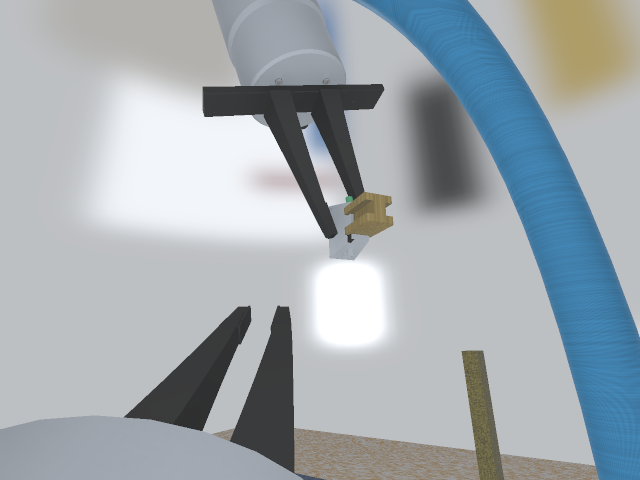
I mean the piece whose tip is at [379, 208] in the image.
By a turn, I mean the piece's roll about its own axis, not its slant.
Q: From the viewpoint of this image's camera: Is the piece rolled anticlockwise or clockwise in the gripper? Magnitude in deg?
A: Clockwise, 16 deg
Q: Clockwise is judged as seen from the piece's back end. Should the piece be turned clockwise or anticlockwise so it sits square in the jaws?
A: Clockwise
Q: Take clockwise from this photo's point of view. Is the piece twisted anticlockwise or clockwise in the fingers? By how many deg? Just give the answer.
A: Clockwise, 16 deg
